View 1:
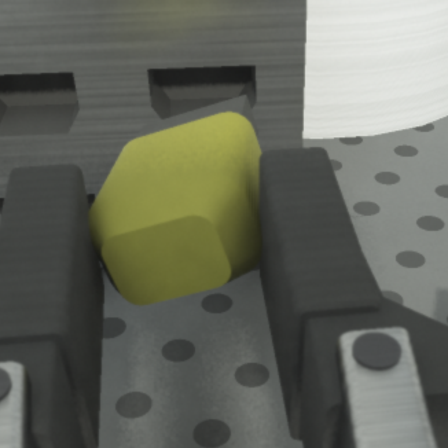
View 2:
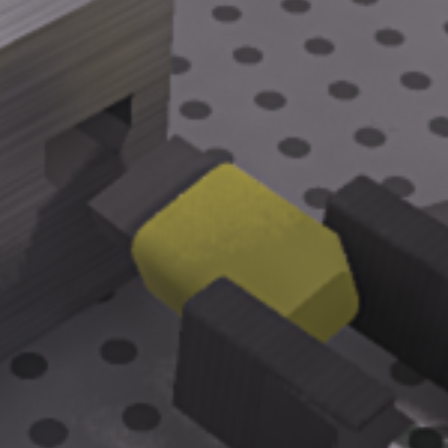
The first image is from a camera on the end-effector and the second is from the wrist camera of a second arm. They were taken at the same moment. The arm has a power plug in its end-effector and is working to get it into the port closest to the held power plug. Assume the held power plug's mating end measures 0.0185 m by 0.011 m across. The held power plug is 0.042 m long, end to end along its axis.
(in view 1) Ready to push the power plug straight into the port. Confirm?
No. Swing the power plug's rear end 7 degrees right and 6 degrees away from the camera, pivoting on its leading end. Turn it 17 degrees clockwise, as seen from its rear end. Move the power plug 2.0 mm towards the camera. Then guide it straight in.
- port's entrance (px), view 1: (203, 98)
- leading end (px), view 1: (205, 140)
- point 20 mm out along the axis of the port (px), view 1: (205, 151)
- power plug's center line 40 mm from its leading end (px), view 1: (169, 252)
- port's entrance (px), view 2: (88, 145)
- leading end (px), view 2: (140, 191)
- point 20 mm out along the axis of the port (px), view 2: (175, 205)
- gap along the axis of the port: 12.2 mm
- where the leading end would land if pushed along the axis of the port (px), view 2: (88, 155)
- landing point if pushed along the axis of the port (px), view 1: (204, 108)

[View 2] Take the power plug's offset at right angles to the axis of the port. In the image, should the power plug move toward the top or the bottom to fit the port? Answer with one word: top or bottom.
top
